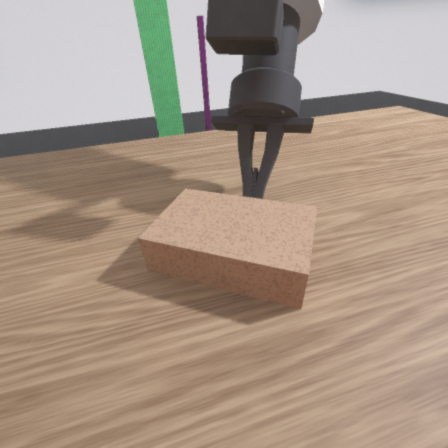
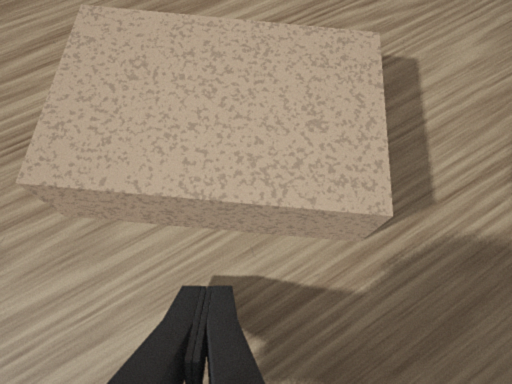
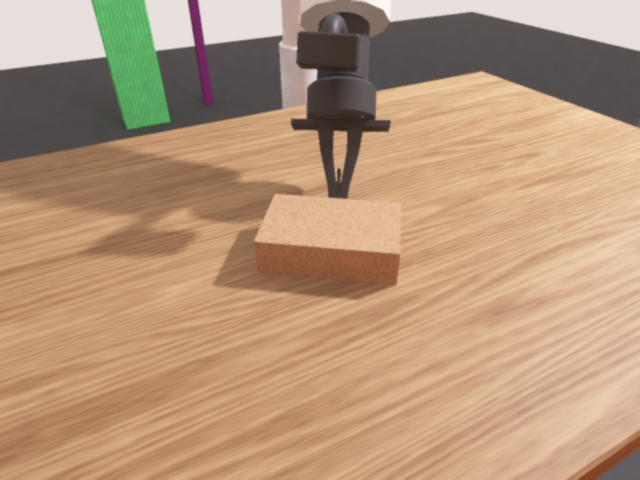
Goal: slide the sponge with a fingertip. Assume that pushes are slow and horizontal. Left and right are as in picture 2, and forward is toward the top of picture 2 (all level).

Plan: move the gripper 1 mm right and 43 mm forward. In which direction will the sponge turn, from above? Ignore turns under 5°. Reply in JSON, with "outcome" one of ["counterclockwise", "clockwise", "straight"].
{"outcome": "straight"}

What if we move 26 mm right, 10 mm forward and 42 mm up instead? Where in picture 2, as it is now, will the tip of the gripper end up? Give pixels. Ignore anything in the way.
(317, 233)
